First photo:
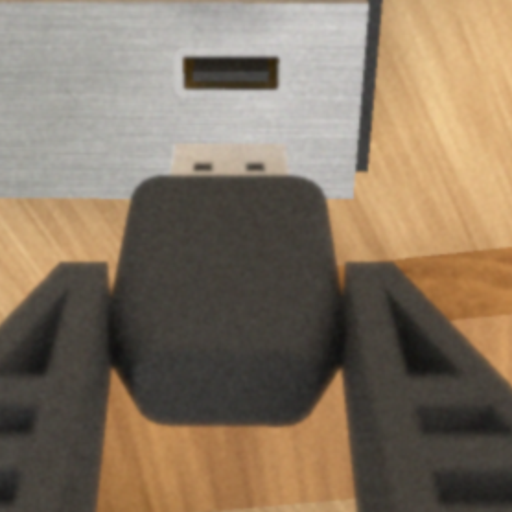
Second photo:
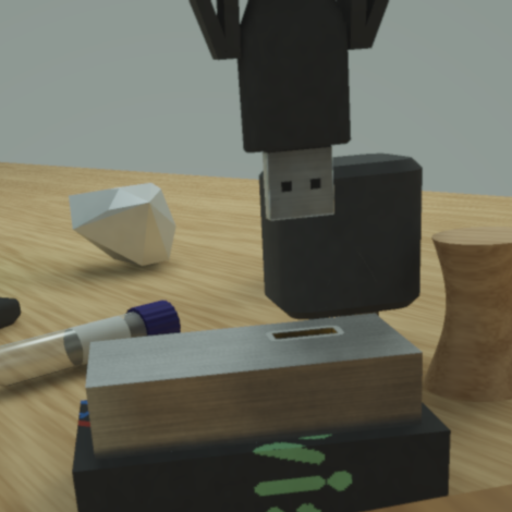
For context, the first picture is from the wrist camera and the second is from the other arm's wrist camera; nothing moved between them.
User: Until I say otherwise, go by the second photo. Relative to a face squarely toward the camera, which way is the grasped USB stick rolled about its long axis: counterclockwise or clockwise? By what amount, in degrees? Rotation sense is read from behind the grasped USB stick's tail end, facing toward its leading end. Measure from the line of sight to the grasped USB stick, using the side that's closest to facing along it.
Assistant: counterclockwise, 11.5°
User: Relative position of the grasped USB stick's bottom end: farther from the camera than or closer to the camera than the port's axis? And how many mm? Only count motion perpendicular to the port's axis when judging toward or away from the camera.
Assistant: farther, 0.1 mm
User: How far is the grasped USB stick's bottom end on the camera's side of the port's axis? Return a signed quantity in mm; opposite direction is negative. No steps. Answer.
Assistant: -0.1
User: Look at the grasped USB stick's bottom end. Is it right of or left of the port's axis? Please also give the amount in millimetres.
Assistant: left, 0.1 mm
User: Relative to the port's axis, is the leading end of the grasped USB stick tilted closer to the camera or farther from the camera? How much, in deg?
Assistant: closer, 3.5°
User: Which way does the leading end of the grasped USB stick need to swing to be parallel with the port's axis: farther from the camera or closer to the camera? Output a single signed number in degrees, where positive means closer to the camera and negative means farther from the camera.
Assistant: -3.5
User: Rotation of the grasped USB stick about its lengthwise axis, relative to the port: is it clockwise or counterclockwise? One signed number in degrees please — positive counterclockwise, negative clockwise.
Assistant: 0.0
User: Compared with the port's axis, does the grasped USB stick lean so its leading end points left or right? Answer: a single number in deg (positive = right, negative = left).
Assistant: 1.1
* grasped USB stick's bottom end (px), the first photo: [229, 161]
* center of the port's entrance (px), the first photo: [230, 72]
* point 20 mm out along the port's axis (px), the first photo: [230, 151]
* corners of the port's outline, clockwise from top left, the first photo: [182, 55], [279, 55], [278, 89], [183, 89]
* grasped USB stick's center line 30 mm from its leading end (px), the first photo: [226, 329]
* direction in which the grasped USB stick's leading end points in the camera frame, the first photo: [0.01, -0.46, 0.89]
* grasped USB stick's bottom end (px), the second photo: [300, 216]
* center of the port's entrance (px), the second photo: [304, 333]
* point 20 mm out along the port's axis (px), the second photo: [301, 229]
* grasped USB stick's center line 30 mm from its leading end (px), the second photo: [291, 39]
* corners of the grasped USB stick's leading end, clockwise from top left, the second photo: [266, 219], [329, 212], [335, 214], [270, 220]
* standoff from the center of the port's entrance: 22.3 mm
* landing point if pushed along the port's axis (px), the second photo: [304, 333]
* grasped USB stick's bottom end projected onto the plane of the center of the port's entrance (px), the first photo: [230, 72]
